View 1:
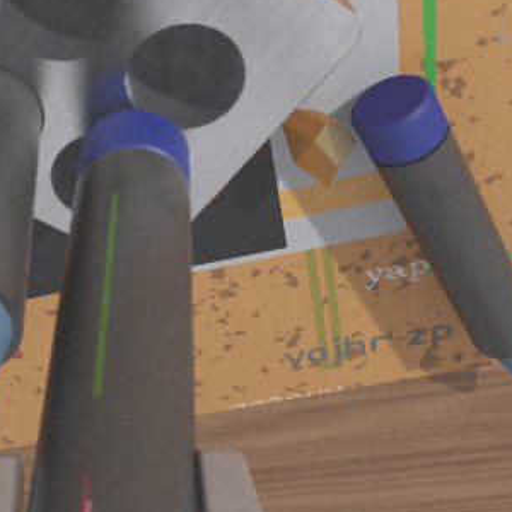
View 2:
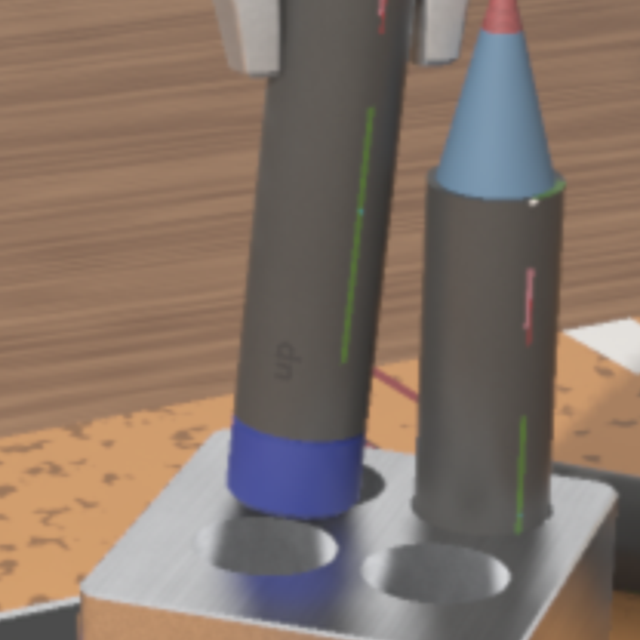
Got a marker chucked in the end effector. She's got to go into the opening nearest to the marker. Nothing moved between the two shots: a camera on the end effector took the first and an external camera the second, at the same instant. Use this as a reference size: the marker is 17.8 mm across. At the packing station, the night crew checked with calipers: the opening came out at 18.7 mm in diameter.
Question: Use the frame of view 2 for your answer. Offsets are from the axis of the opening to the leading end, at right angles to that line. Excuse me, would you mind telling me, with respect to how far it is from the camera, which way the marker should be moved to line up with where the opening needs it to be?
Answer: Farther from the camera

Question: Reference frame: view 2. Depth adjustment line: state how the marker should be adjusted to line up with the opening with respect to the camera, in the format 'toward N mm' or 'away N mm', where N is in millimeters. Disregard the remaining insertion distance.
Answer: away 6.9 mm

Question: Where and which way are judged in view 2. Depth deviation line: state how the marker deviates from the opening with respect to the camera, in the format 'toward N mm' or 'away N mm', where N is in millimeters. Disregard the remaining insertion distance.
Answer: toward 6.9 mm

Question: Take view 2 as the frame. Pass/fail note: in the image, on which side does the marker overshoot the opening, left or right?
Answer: Left

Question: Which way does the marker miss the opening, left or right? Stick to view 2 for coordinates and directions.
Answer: left

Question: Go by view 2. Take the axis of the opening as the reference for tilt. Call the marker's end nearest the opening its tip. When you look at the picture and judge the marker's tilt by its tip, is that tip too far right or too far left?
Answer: The tip is too far left.

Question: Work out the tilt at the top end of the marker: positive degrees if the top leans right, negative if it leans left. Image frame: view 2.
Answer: +4°
